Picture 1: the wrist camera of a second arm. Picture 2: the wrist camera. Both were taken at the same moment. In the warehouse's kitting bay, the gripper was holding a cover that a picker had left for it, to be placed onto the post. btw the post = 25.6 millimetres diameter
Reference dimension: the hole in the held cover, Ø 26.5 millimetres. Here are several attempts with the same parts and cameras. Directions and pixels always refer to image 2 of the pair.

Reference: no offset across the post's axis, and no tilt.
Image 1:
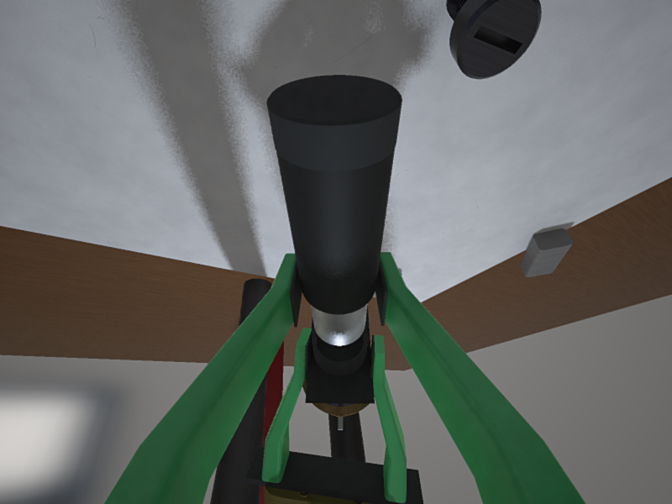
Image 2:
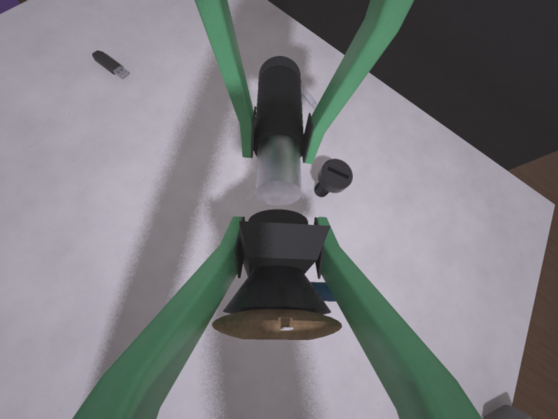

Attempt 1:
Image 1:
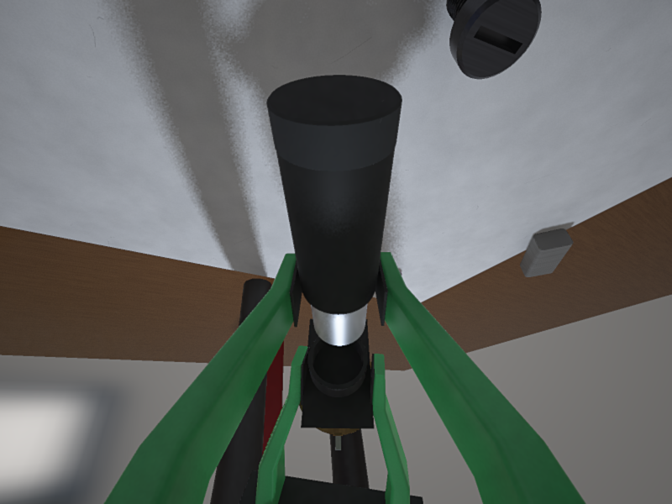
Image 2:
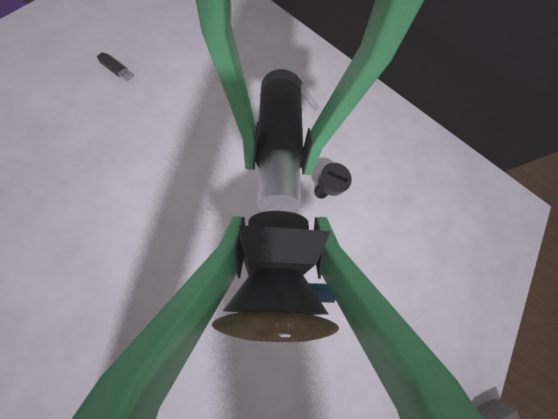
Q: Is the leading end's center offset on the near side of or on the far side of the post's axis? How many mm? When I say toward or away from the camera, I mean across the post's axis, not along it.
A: 11.6 mm to the near side

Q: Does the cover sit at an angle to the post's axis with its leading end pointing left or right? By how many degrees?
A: 1 degree right

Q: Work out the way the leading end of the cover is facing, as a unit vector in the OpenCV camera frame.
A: [0.03, -0.91, 0.42]
